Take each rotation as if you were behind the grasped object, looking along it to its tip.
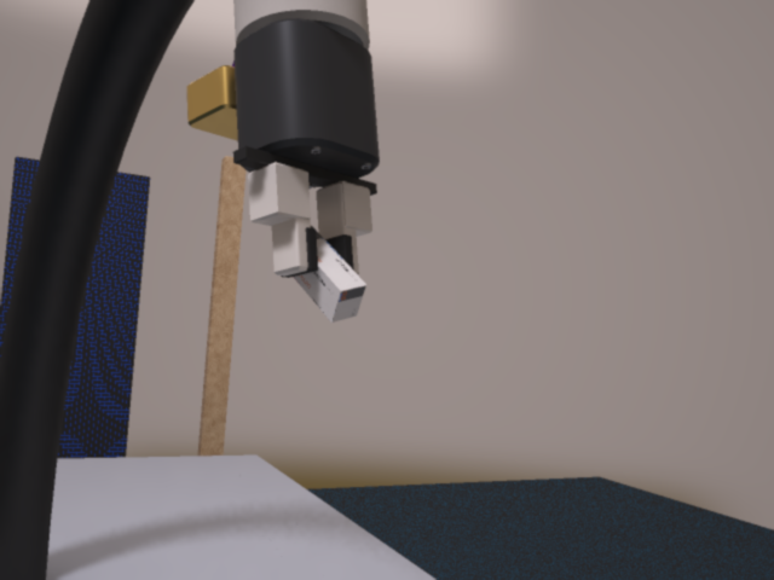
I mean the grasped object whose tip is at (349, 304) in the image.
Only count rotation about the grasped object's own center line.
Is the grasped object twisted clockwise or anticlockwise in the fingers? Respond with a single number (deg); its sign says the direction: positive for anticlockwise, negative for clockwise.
-20
